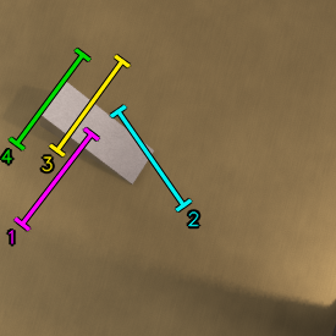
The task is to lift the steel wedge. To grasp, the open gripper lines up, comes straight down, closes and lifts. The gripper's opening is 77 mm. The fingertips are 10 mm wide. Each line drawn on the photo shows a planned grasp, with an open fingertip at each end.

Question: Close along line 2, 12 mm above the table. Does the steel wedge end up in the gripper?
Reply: No.
